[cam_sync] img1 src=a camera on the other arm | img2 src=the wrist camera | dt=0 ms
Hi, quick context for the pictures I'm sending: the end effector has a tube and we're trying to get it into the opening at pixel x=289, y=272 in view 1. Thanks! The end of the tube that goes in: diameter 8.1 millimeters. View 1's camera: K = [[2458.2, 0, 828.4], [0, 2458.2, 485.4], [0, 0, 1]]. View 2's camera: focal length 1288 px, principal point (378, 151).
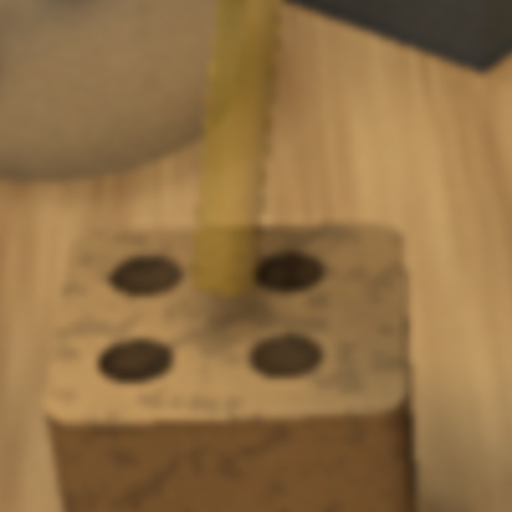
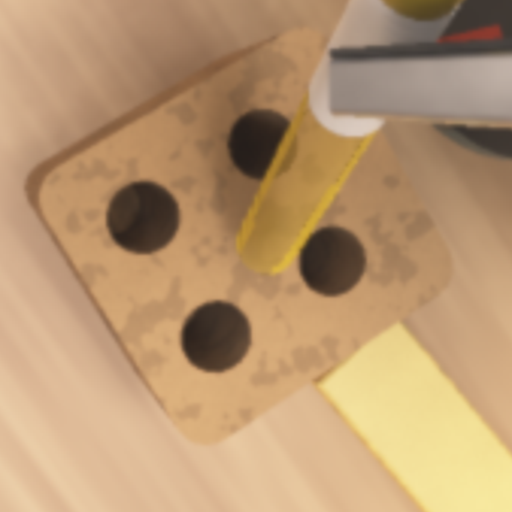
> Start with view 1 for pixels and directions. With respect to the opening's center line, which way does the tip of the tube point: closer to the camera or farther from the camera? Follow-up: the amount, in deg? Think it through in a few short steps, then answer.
If it were straight, the tube would be seen about 55° from end-on
It's seen about 73° from end-on
Its back end leans 73 - 55 = 18° farther from the camera, so its tip points closer to the camera
Answer: 18° closer
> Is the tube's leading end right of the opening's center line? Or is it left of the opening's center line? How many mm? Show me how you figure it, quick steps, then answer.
Tip at (223, 288), opening at (289, 272)
Gap along the axis ≈ 5.6 mm
Pushed straight in, it lands at (227, 322)
Its miss has a component of 67.2 px left
Scale that way ≈ 7.68 px/mm
Offset = 67.2 / 7.68 = 8.8 mm
Answer: 8.8 mm left
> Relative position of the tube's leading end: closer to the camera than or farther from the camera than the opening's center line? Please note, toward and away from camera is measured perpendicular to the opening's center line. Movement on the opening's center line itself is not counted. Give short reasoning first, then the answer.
View 1: tip at (223, 288), opening at (289, 272)
View 2: tip at (265, 246), opening at (263, 144)
Let g be the gap along the axis, d the offset away from view 1's camera, and s the offset to the right in view 1
s ≈ -8.8 mm
In view 1 it looks -1.4 mm out along the axis: 0.82 g + 0.57 d + 0.01 s = -1.4
In view 2 it looks 13.5 mm across the axis (down is positive): -0.82 d - 0.57 s = 13.5
Solving: g = 5.6 mm, d = -10.3 mm
Answer: Closer
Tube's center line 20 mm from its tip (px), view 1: (237, 138)
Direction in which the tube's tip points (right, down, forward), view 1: [-0.17, 0.93, 0.33]
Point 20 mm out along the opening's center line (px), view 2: (299, 143)
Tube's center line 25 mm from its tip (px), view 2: (302, 181)
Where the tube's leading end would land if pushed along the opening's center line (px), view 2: (256, 243)
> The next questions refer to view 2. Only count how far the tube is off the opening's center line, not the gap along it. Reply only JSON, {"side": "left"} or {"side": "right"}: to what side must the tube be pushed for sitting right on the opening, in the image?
{"side": "right"}
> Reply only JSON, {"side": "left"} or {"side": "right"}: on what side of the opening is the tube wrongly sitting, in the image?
{"side": "left"}
